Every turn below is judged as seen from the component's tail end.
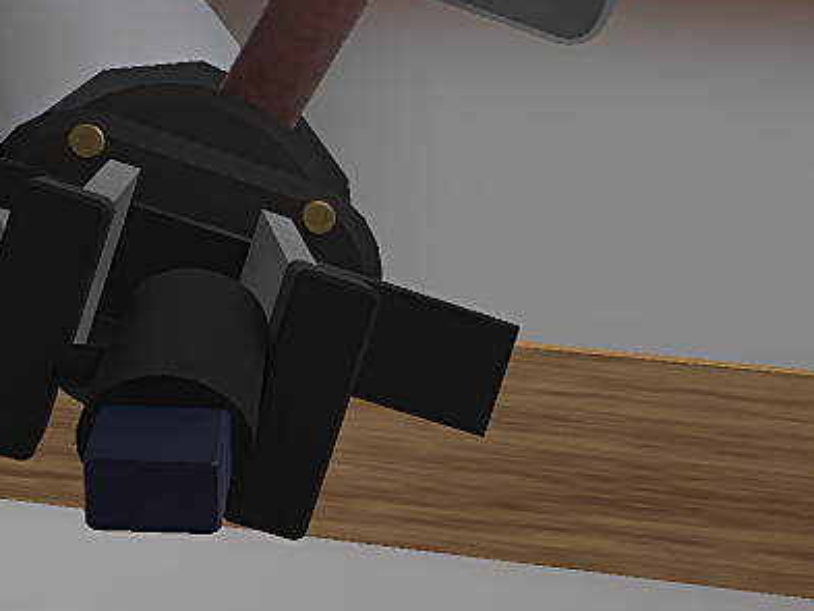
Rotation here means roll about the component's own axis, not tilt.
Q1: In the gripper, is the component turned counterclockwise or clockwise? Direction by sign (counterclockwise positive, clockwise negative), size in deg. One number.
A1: -17

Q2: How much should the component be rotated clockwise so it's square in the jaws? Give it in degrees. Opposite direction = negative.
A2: -17
